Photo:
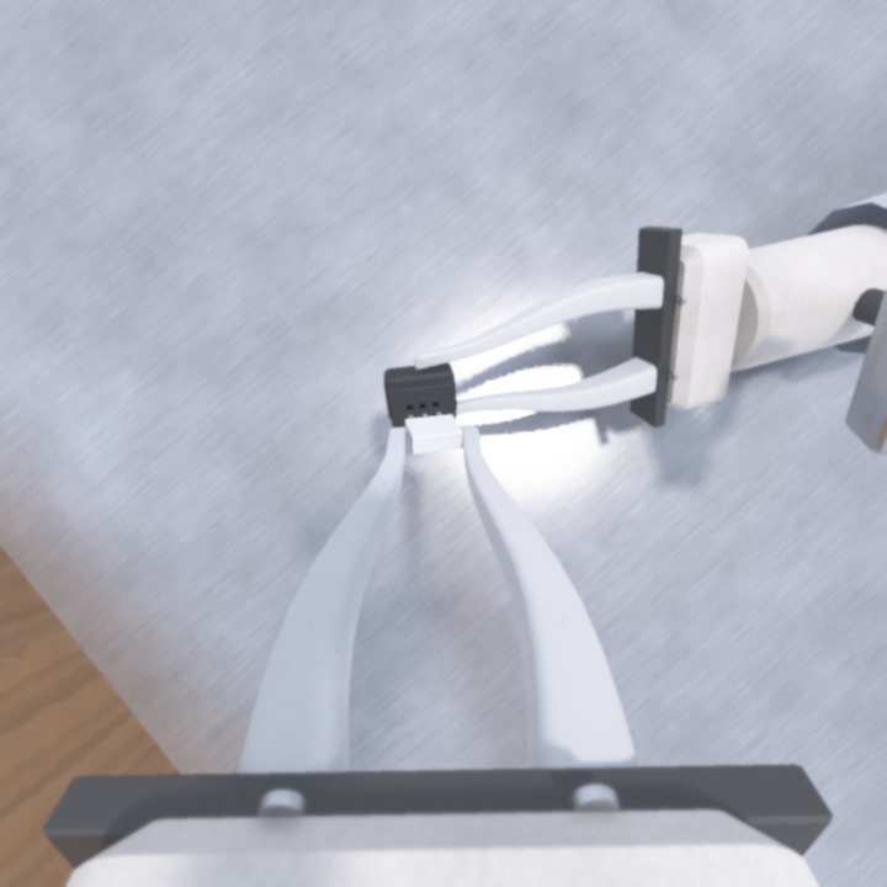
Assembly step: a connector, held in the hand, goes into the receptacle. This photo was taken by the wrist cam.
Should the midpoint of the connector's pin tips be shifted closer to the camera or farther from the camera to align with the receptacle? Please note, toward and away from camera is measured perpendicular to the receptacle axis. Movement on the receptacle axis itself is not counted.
farther
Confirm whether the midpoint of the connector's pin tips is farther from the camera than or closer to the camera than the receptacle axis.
closer
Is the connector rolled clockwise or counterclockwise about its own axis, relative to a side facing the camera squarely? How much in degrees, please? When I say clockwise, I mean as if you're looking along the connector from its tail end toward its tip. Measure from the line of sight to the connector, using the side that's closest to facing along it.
23° clockwise
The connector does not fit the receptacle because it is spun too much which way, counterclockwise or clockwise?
clockwise
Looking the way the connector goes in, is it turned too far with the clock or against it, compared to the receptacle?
With it
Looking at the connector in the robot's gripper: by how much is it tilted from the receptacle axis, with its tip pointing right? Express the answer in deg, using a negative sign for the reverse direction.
-8
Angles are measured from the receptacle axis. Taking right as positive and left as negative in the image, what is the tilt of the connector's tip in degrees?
-8°
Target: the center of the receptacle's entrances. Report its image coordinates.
[422, 406]
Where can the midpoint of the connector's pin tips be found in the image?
[424, 415]
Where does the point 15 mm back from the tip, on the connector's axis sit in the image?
[433, 433]
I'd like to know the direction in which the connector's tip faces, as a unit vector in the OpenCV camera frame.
[-0.22, -0.44, 0.87]
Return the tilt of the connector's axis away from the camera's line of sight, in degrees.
27
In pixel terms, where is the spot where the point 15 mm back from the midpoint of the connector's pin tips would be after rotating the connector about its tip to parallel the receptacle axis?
[427, 435]
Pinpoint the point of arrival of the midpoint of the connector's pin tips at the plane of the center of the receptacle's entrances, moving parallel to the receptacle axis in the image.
[421, 398]
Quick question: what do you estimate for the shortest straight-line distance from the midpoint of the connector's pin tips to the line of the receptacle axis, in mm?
3
